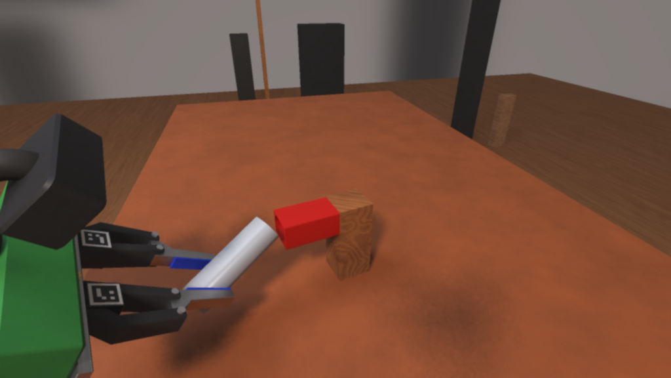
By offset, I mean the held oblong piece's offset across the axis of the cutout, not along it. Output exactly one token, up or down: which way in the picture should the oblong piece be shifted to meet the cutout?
down
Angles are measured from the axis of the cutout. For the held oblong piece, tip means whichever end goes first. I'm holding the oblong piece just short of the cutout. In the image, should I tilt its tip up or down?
Down
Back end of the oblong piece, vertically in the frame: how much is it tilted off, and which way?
31°, down
